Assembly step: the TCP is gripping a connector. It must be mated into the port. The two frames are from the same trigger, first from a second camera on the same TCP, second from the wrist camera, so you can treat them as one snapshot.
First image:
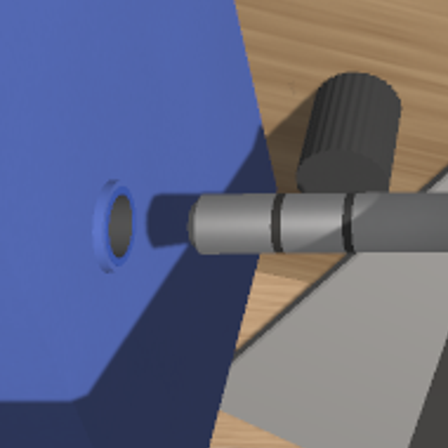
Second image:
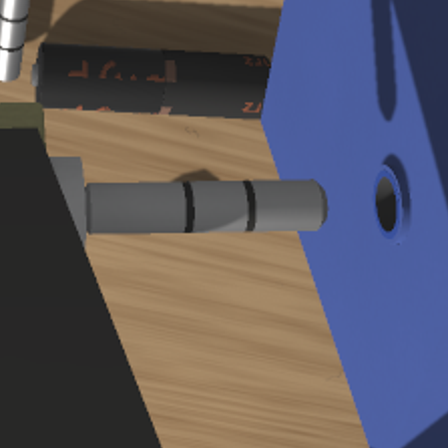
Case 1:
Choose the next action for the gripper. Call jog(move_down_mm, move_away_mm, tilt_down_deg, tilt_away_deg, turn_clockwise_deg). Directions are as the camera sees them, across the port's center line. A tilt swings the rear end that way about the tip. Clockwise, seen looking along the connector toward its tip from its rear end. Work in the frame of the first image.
jog(0.1, -0.1, 0, 0, 0)
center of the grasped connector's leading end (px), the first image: (194, 224)
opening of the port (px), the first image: (120, 225)
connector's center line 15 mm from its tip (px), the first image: (333, 222)
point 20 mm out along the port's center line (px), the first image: (306, 224)
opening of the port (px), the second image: (386, 204)
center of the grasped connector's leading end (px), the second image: (322, 204)
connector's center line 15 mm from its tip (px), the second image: (201, 206)
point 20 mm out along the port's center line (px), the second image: (225, 207)
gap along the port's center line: 7.9 mm
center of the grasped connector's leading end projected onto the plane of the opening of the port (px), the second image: (386, 203)
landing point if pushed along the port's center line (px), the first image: (121, 224)
